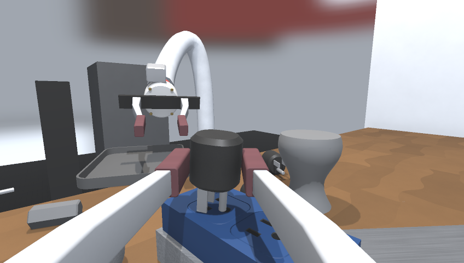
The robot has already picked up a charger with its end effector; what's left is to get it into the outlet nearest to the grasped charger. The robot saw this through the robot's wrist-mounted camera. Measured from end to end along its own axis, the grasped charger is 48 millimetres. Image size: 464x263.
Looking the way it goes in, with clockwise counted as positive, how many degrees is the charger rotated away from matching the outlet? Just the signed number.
-29
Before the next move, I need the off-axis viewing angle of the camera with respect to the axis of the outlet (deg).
62
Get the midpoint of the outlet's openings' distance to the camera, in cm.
15.4 cm
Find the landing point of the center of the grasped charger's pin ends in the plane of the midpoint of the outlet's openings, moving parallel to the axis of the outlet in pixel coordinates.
(213, 209)
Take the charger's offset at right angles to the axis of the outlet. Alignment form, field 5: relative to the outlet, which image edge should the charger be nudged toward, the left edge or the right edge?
Right edge
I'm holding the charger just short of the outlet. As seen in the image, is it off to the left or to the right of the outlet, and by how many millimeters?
To the left, 4 mm
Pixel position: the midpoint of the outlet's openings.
(219, 206)
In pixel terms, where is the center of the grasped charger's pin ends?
(213, 208)
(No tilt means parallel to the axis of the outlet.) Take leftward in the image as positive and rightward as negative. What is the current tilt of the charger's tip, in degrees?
3°
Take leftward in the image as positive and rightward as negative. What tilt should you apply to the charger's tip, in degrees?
-3°
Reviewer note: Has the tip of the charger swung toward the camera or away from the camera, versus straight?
The tip has swung 4° away from the camera.
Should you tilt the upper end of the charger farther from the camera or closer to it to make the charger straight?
farther
